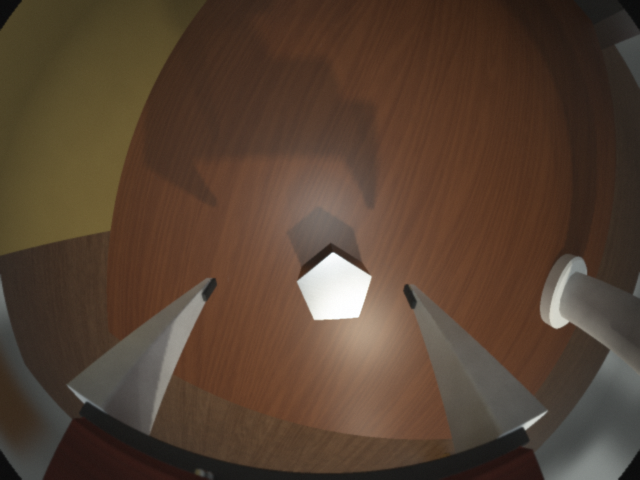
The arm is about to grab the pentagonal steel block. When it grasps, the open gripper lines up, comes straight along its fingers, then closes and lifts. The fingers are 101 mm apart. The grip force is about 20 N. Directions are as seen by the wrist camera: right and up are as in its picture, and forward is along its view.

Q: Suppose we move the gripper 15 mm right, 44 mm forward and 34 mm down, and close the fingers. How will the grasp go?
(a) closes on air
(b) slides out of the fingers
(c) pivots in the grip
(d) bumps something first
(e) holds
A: a

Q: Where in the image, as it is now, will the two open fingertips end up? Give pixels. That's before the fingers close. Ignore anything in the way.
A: [264, 317] and [400, 319]

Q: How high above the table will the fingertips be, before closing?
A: 17 mm

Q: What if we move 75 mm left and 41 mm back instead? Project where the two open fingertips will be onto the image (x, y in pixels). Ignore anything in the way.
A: [77, 281] and [234, 311]

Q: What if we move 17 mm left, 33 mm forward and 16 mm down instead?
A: [215, 295] and [361, 303]
